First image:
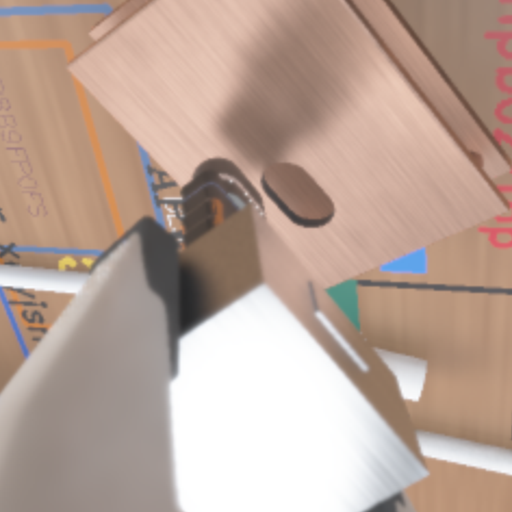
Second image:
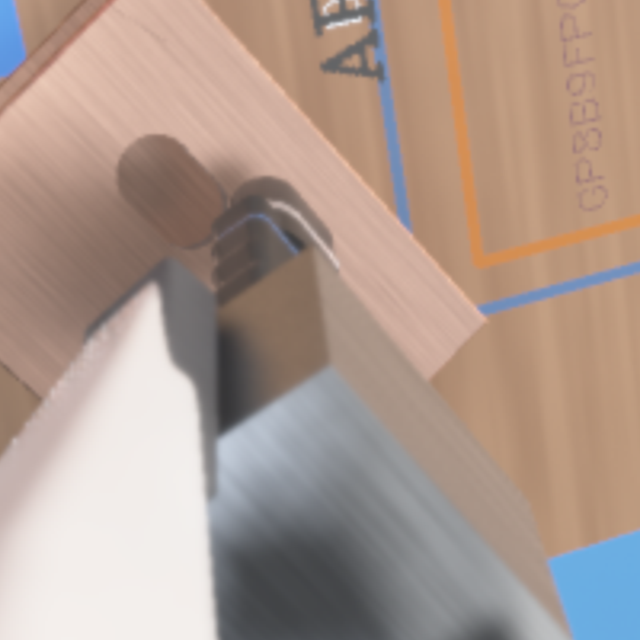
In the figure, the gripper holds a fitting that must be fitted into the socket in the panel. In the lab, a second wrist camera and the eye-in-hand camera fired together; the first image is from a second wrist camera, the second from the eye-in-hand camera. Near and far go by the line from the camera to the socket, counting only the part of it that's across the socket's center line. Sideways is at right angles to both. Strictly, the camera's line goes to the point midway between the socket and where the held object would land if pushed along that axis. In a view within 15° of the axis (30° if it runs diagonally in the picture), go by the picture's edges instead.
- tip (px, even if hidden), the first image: (227, 191)
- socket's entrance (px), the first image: (297, 196)
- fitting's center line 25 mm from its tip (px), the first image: (235, 257)
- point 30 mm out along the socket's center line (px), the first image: (263, 306)
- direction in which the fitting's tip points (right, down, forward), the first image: [-0.01, -0.51, 0.86]
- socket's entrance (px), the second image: (173, 192)
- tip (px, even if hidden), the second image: (281, 226)
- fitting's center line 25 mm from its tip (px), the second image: (291, 323)
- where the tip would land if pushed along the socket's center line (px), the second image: (263, 217)
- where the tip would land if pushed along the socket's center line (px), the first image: (236, 169)
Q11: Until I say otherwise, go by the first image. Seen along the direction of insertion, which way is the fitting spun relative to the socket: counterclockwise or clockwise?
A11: It's spun clockwise.
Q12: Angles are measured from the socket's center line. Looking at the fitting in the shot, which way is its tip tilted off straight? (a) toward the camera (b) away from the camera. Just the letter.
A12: b
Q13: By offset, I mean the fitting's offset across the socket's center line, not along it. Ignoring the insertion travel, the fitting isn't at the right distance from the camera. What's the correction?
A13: Move it farther from the camera.
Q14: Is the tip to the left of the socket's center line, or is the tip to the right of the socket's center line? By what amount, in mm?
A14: left, 12.6 mm
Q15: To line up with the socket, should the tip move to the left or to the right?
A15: right
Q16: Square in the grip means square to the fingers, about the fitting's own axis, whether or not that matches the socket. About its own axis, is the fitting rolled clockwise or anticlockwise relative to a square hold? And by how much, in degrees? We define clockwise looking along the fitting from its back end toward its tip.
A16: clockwise, 6 deg
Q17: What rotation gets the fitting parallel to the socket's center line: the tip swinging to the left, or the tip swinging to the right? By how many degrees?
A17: right, 12 deg
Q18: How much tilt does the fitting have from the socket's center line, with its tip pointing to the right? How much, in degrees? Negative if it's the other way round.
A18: -12
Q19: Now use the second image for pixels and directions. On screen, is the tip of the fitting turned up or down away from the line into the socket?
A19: up
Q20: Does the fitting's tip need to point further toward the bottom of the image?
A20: Yes
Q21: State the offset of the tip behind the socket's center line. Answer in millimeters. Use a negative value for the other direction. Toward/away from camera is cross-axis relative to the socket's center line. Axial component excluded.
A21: 12.4
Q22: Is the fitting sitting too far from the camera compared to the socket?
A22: Yes
